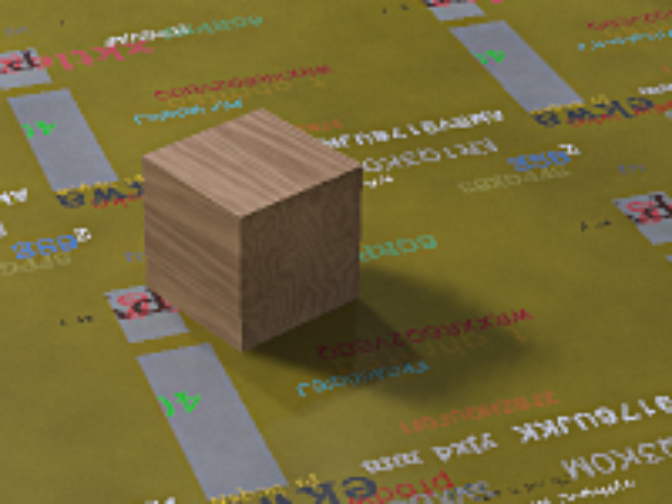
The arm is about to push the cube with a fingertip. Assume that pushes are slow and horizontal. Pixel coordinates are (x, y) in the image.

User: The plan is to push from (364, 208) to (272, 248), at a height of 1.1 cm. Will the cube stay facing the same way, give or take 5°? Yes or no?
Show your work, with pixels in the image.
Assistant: In the image, it goes mostly left.
The center of mass is at (251, 227). Projected to the push's height, it's at (251, 259).
The push's line passes through the center of mass.
Pushing left, through the center of mass, slides it with almost no turn.
Answer: Yes
